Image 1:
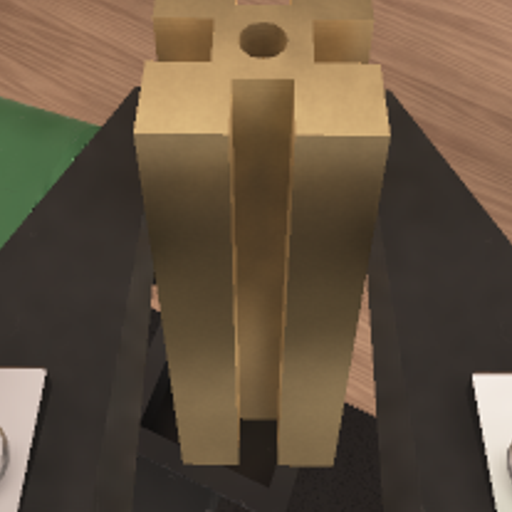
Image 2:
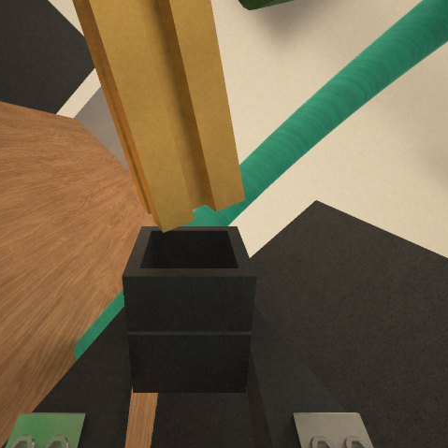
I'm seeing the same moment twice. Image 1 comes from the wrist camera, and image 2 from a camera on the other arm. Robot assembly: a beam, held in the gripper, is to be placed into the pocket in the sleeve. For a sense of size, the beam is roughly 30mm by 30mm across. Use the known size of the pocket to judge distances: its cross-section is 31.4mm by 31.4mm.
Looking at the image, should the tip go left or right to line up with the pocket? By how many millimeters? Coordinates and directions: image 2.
0.0 mm

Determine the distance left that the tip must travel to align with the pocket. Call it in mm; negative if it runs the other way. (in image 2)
0.0

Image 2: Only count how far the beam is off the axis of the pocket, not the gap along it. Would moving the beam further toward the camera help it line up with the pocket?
Yes

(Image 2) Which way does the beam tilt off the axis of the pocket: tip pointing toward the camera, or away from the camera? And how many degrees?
5 degrees away

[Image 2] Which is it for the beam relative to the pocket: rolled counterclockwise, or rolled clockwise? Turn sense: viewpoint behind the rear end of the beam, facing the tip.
counterclockwise

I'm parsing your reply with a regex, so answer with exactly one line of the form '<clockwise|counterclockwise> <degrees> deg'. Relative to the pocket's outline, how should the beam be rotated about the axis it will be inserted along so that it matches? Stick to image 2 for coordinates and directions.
clockwise 21 deg
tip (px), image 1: (259, 384)
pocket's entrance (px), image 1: (230, 380)
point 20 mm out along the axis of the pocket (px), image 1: (227, 367)
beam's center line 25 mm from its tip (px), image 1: (259, 330)
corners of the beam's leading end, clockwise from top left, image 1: (194, 313), (325, 315), (333, 466), (183, 464)
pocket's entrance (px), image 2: (189, 246)
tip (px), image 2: (189, 203)
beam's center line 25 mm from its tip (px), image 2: (171, 135)
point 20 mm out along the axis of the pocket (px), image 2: (189, 193)
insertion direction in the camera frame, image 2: [0.00, 0.93, 0.37]
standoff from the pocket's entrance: 14.5 mm
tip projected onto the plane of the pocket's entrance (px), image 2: (189, 239)
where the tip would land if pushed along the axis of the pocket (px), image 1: (259, 393)

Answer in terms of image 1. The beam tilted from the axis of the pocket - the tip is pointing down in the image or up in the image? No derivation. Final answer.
down

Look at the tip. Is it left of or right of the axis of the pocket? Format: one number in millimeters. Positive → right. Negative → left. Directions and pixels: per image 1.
6.6
